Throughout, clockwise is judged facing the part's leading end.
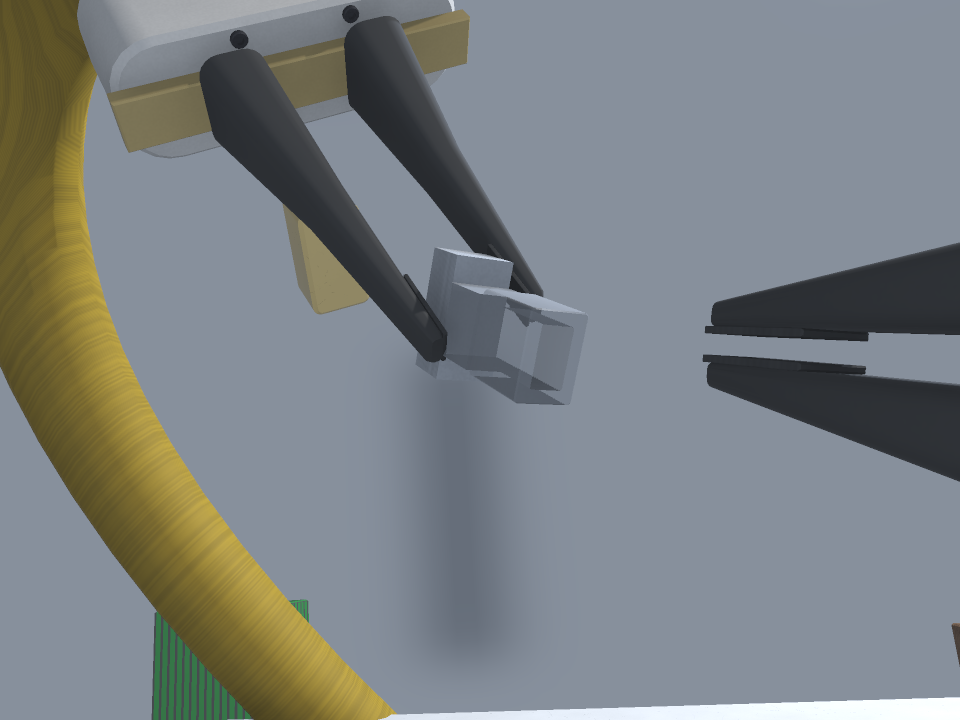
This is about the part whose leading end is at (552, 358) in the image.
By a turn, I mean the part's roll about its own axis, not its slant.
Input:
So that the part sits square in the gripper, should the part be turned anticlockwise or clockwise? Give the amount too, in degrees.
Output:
25 deg anticlockwise

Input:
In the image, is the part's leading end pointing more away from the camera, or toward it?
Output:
Toward
